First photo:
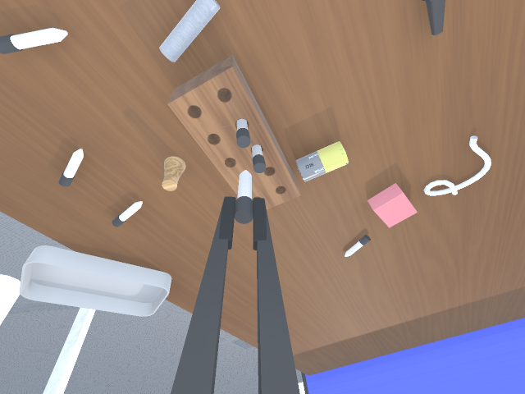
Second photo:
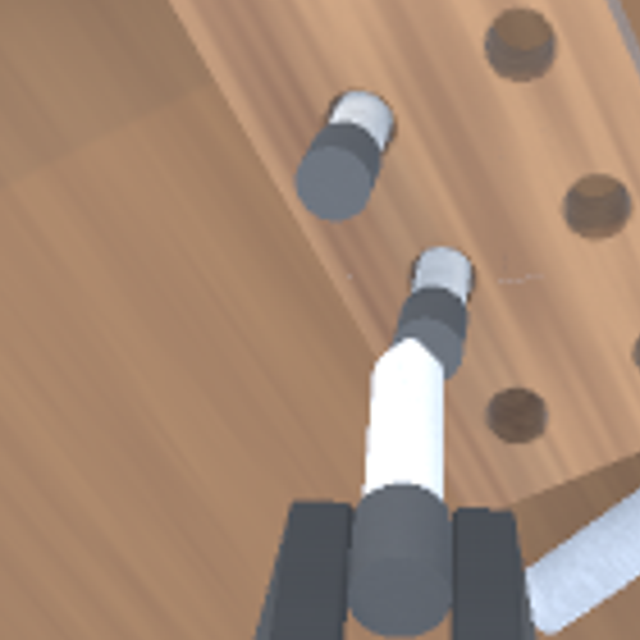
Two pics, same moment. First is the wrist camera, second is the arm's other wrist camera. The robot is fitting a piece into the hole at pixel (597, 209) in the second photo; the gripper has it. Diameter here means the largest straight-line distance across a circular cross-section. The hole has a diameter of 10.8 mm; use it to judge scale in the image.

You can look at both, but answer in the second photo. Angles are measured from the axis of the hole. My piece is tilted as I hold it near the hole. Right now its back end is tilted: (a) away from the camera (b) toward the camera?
a
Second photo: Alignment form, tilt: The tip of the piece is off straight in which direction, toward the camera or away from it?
The tip is off straight by 5.2° toward the camera.
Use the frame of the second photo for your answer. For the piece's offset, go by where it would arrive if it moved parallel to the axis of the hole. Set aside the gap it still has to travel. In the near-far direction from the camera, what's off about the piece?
It's too far from the camera.
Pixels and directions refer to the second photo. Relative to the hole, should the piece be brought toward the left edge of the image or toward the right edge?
It should be brought toward the right edge.
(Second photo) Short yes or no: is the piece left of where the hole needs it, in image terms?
Yes
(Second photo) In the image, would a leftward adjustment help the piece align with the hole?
No
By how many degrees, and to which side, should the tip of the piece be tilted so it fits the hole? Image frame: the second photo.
4.6° to the right
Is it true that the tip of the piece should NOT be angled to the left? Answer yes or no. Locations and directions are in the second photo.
yes
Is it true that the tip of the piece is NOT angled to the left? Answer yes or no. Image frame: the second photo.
no
